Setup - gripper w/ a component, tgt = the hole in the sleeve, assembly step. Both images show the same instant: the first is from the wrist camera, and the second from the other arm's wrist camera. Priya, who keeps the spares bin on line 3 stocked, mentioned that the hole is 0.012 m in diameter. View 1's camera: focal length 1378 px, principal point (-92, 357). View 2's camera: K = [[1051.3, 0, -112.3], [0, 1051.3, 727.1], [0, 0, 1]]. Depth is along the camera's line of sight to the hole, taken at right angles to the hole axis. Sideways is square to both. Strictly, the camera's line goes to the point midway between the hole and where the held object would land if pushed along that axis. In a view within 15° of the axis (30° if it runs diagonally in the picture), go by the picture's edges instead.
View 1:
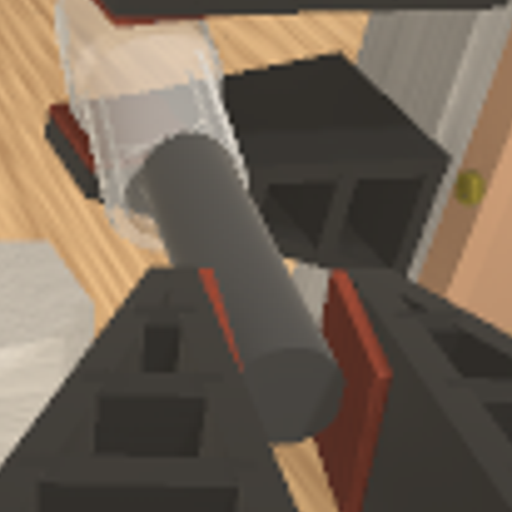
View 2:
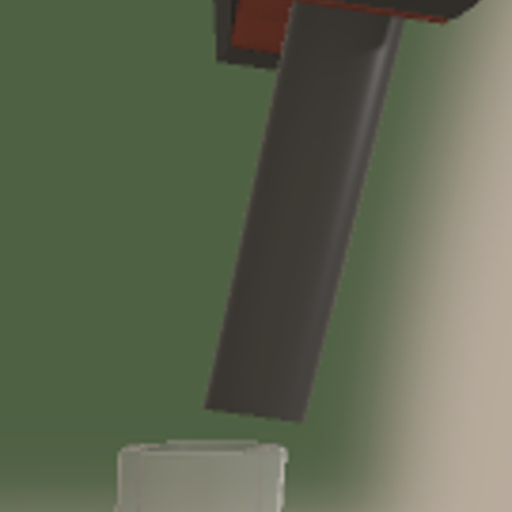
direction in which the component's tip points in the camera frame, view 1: [-0.02, -0.54, 0.84]
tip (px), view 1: (185, 173)
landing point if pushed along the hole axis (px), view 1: (181, 159)
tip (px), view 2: (253, 416)

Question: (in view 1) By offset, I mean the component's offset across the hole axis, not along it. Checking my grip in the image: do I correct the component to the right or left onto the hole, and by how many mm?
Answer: Left, 1.6 mm

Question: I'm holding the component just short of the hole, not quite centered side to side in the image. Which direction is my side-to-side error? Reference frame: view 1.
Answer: Rightward.
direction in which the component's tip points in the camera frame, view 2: [-0.13, 0.94, 0.32]

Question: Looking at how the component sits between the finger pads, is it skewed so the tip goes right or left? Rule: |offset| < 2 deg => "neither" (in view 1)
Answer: left
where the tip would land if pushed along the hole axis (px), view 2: (250, 445)

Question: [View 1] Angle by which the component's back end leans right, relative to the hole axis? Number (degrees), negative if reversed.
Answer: 3
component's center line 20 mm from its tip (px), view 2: (304, 196)

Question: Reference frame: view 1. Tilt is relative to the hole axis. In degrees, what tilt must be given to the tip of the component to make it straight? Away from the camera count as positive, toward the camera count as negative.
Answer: -9°
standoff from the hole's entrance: 2.8 mm

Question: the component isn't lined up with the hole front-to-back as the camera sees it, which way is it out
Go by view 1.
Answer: forward, toward the camera
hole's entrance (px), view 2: (201, 447)
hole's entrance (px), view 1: (176, 196)
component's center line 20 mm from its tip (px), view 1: (225, 262)
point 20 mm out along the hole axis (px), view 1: (208, 311)
